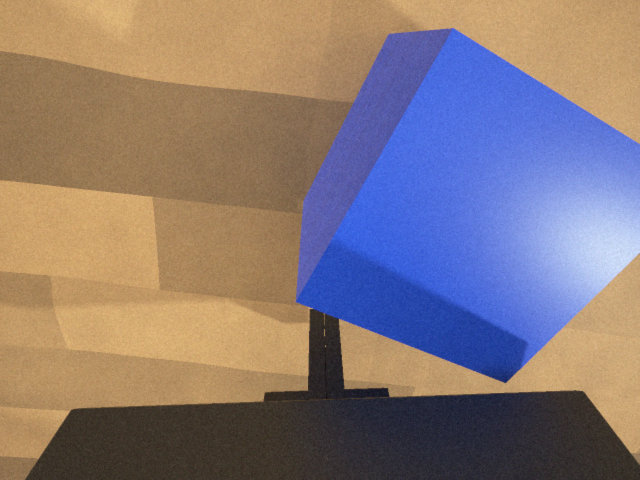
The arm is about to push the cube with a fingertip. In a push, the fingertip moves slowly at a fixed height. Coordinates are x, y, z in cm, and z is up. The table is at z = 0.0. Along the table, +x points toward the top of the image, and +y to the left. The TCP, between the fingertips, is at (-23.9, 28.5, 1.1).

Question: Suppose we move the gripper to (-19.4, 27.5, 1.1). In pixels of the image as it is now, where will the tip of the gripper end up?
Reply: (359, 218)

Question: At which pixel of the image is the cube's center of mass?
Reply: (443, 196)

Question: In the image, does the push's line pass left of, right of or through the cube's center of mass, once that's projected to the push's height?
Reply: Left of it

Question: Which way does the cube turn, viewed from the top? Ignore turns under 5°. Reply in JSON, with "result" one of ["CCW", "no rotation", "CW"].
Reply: {"result": "CW"}

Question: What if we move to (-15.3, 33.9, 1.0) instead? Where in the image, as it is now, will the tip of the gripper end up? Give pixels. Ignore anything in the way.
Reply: (107, 68)
